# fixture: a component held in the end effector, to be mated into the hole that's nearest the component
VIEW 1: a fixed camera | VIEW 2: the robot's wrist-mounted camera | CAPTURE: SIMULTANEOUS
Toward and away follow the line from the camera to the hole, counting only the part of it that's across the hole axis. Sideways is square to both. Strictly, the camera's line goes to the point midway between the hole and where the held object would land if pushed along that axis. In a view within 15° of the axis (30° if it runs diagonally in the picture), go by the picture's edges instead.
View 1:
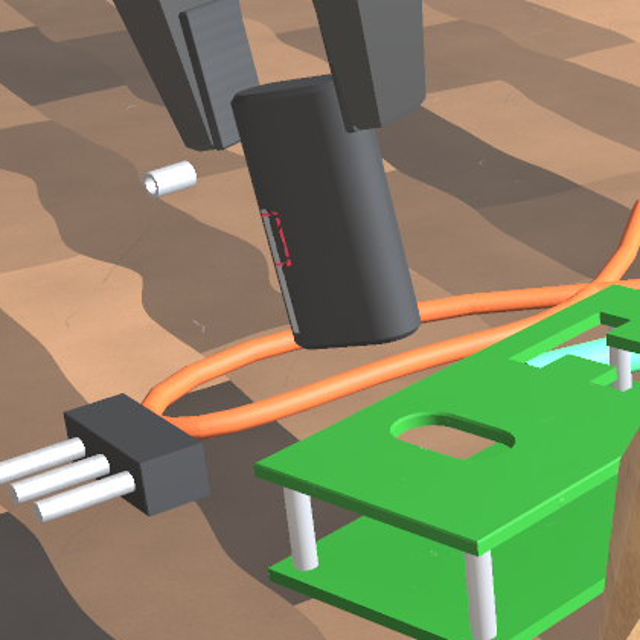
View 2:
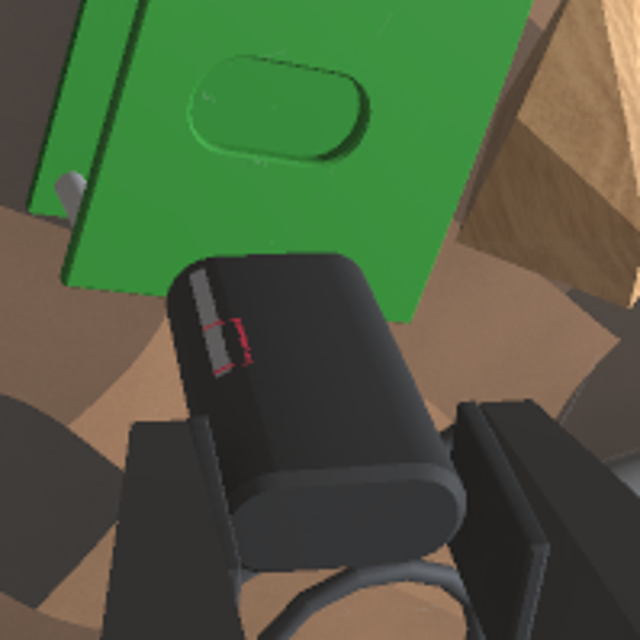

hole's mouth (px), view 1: [452, 434]
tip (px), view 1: [359, 337]
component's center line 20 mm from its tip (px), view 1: [333, 237]
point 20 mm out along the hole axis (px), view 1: [444, 342]
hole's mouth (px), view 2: [281, 113]
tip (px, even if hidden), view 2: [266, 294]
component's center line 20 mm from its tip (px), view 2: [294, 375]
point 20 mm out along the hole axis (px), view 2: [336, 174]
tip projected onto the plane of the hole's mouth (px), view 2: [205, 207]
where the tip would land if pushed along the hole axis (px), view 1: [372, 455]

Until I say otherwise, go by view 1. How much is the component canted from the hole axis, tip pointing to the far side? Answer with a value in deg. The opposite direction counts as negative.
-8

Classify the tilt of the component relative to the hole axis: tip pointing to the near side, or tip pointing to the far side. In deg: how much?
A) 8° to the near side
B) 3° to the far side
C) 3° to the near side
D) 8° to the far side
A

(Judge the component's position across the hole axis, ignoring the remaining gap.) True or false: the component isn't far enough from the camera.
True

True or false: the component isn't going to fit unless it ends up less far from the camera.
False

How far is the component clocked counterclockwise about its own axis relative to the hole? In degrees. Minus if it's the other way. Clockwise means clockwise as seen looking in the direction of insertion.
16

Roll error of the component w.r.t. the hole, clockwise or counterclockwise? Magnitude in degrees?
counterclockwise, 16°

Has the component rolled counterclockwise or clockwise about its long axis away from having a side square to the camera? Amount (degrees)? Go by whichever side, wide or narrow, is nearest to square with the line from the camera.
clockwise, 34°

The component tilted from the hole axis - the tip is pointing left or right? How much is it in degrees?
right, 8°

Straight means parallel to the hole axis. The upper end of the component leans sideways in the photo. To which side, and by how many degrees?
Left, 8°

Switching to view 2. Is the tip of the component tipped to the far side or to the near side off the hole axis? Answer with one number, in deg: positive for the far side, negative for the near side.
9

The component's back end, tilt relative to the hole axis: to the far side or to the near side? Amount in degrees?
near side, 9°
